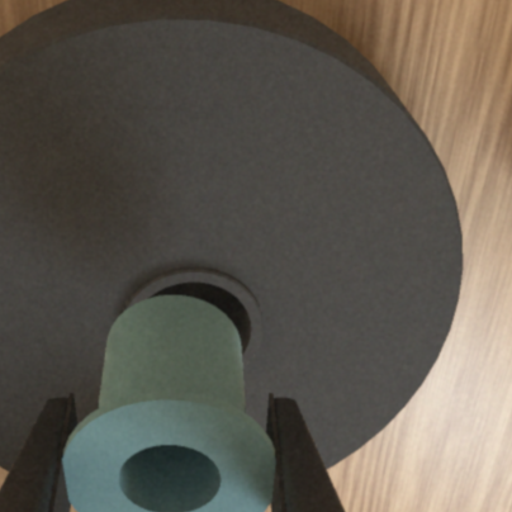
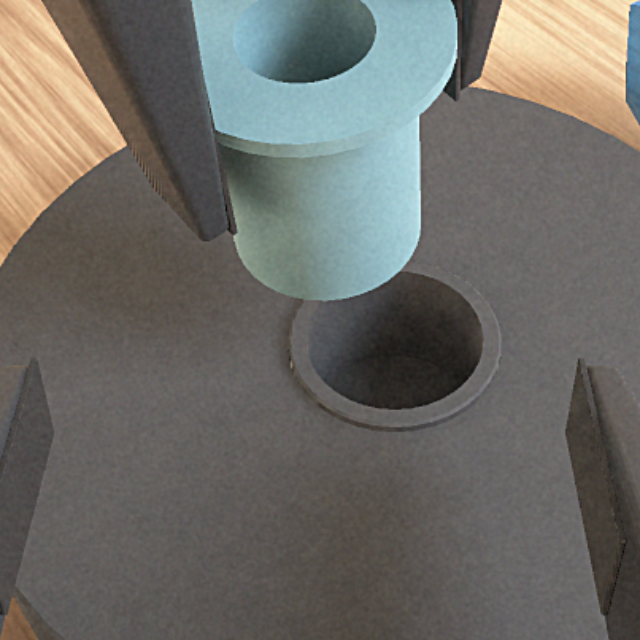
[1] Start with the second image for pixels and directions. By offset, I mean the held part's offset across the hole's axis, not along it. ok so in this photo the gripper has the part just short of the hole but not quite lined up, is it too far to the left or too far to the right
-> too far to the left
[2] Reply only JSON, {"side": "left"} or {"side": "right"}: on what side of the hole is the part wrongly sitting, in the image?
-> {"side": "left"}
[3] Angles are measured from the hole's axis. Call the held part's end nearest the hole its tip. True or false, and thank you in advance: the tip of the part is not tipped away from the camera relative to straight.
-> False
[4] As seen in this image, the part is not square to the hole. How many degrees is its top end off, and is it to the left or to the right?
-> 2 degrees, to the left
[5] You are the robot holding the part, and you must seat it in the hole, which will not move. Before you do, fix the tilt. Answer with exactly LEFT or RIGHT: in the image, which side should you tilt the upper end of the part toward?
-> RIGHT
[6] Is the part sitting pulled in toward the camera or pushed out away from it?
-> Pushed out away from the camera, 4.9 mm.
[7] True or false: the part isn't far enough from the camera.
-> False
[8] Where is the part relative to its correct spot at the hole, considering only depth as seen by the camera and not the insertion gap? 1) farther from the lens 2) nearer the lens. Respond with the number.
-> 1
